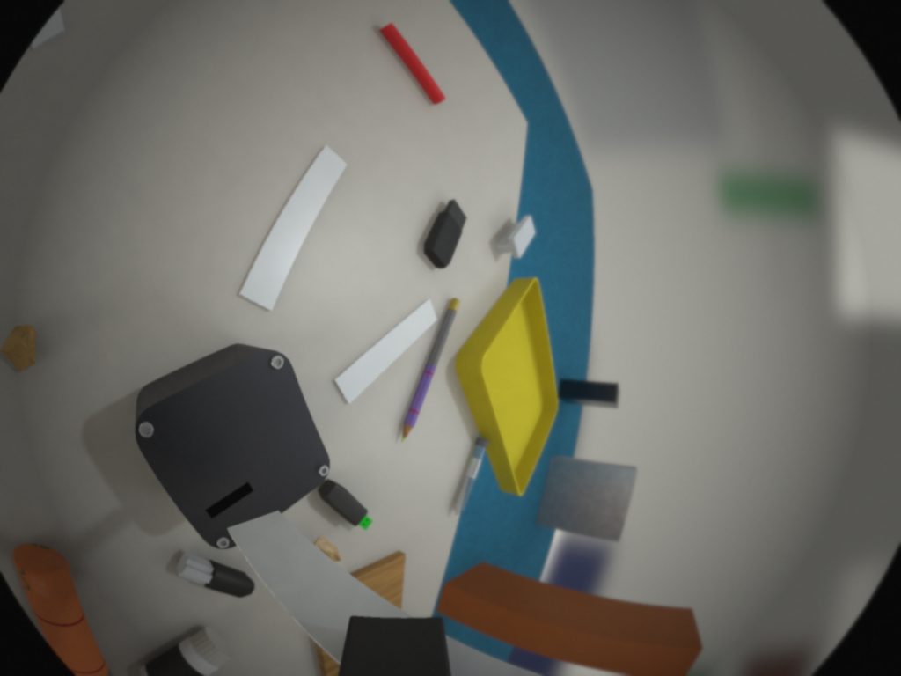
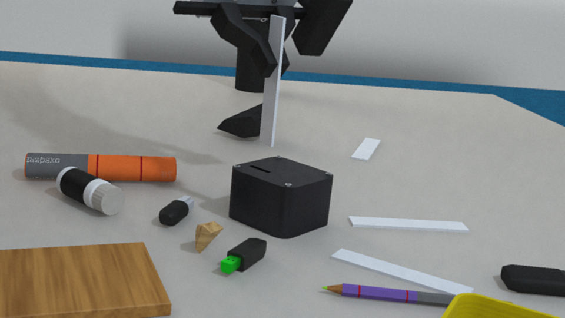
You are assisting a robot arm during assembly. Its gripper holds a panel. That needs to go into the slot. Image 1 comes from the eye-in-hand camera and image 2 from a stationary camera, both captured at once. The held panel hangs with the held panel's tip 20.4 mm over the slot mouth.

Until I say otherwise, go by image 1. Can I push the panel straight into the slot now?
No. Twist the panel 18° counterclockwise, as seen from its tail end. Shift the panel 2.5 mm left and 1.7 mm to the far side. Then guide it straight in.
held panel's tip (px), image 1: [253, 521]
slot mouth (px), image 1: [229, 500]
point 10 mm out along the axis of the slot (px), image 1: [238, 513]
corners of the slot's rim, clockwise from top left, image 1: [204, 509], [248, 481], [254, 490], [211, 518]
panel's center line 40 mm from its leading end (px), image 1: [331, 604]
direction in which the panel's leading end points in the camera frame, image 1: [-0.81, -0.03, 0.59]
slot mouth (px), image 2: [260, 169]
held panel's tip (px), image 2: [266, 144]
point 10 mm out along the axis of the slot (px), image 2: [261, 156]
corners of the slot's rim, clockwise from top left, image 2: [248, 166], [252, 165], [271, 172], [267, 173]
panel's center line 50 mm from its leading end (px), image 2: [272, 79]
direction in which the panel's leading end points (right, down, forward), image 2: [-0.10, 0.96, 0.28]
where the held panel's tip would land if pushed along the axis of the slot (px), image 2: [263, 169]
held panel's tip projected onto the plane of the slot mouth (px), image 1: [232, 493]
